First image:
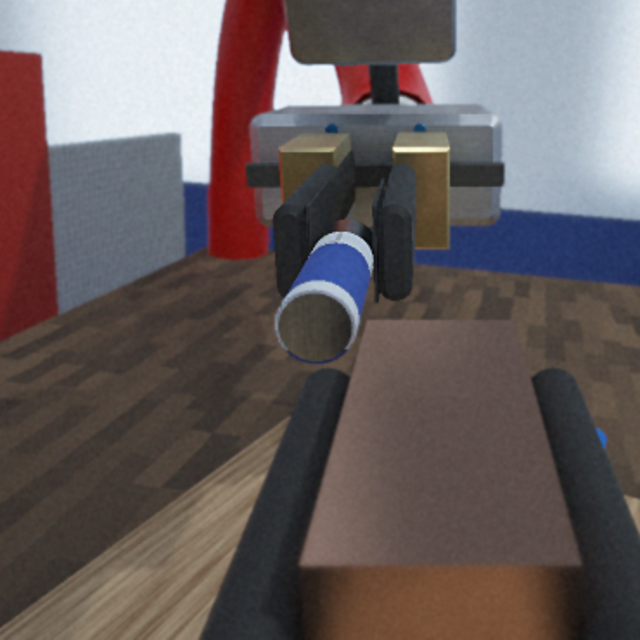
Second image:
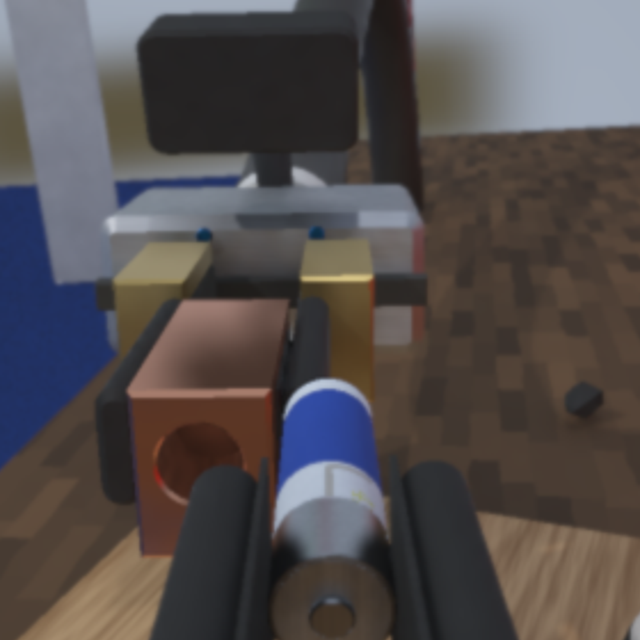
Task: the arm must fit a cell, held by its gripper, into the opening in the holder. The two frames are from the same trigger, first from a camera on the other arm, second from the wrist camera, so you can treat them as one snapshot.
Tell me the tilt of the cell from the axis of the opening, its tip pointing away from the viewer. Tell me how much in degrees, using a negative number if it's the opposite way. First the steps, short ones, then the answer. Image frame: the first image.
Tip at (315, 327)
50 mm back along its center line: (348, 246)
If it were straight, that would be at (352, 245)
The difference has a component of 1.8 px away from the viewer
At about 3.82 px/mm, that's 1.8 / 3.82 = 0.5 mm
Its back end leans asin(0.5 / 50) = 1° that way, so its tip points toward the viewer
Final answer: -1
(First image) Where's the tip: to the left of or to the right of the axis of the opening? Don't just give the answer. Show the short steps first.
Tip at (315, 327), opening at (443, 390)
Gap along the axis ≈ 3.7 mm
Pushed straight in, it lands at (311, 336)
Its miss has a component of 140.2 px to the left
Scale that way ≈ 5.85 px/mm
Offset = 140.2 / 5.85 = 24.0 mm
Final answer: Left
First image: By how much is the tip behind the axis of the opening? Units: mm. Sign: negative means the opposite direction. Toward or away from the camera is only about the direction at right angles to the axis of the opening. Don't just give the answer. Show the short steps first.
The first image: tip at (315, 327), opening at (443, 390)
The second image: tip at (328, 418), opening at (199, 465)
Let g be the gap along the axis, d the offset away from the first image's camera, and s the offset to the right in the first image
s ≈ -24.0 mm
In the first image it looks 10.7 mm out along the axis: 0.49 g - 0.85 d - 0.18 s = 10.7
In the second image it looks -13.2 mm out along the axis: 0.48 g + 0.75 d + 0.46 s = -13.2
Solving: g = 3.8 mm, d = -5.3 mm
Final answer: -5.3
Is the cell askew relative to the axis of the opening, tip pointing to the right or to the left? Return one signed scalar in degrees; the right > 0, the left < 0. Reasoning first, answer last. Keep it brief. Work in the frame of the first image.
Tip at (315, 327)
50 mm back along its center line: (348, 246)
If it were straight, that would be at (352, 245)
The difference has a component of 4.2 px to the left
At about 4.03 px/mm, that's 4.2 / 4.03 = 1.0 mm
Its back end leans asin(1.0 / 50) = 1° that way, so its tip points to the right
Final answer: 1
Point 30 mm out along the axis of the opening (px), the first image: (443, 320)
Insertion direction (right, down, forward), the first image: [0.00, 0.25, -0.97]
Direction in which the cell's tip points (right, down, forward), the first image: [0.02, 0.24, -0.97]
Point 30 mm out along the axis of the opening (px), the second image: (165, 566)
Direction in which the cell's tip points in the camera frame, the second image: [-0.01, -0.25, 0.97]
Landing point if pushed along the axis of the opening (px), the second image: (328, 409)
